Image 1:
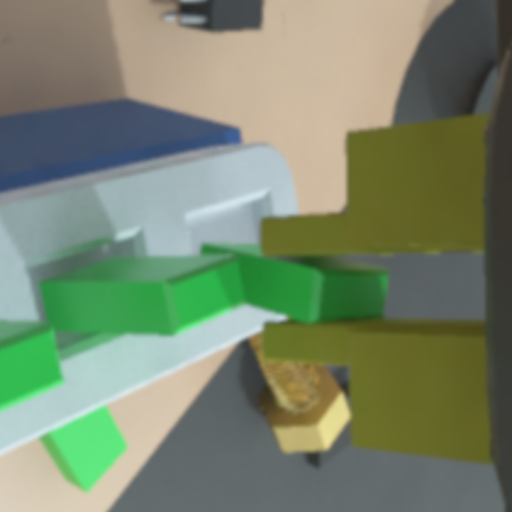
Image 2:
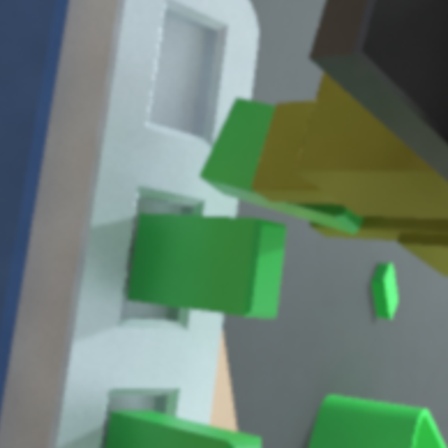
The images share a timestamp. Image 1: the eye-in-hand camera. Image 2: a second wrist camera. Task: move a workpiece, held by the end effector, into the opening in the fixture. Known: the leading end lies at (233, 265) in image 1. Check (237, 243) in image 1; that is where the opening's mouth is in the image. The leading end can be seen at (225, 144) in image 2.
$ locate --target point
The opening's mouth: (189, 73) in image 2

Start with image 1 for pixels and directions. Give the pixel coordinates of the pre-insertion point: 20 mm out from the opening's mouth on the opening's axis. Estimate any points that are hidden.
(320, 240)
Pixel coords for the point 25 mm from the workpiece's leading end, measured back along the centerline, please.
(332, 290)
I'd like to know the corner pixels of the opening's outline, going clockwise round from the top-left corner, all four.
(191, 219), (266, 197), (278, 265), (205, 294)
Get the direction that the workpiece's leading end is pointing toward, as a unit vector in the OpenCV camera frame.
[-0.68, -0.16, 0.72]
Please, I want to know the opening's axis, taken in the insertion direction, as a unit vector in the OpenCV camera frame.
[-0.80, 0.01, 0.60]
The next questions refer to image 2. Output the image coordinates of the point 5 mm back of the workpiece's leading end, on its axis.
(247, 150)
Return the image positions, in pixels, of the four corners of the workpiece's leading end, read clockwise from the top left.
(233, 102), (250, 118), (218, 186), (199, 173)
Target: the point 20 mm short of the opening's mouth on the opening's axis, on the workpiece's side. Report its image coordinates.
(270, 65)
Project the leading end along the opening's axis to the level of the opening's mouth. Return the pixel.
(183, 145)
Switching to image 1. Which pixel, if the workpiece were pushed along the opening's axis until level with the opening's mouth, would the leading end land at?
(189, 266)
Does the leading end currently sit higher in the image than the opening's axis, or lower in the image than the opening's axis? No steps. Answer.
lower
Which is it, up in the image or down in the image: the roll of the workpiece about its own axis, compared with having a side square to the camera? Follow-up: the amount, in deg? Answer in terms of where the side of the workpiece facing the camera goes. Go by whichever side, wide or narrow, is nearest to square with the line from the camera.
down, 11 degrees
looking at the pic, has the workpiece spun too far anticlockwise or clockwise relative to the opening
clockwise
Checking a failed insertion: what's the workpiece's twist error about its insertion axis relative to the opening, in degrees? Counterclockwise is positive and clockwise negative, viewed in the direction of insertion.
-14°
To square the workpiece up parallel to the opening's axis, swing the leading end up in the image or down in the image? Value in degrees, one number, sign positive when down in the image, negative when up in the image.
9
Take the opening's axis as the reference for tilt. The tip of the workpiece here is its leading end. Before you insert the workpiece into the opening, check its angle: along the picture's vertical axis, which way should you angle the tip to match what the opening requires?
Down
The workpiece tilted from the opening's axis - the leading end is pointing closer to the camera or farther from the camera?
farther
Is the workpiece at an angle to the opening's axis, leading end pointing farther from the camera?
yes
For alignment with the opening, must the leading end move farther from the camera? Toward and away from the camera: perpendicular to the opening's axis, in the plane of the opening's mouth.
yes
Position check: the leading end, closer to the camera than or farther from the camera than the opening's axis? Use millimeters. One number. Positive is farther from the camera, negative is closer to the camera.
-13.2
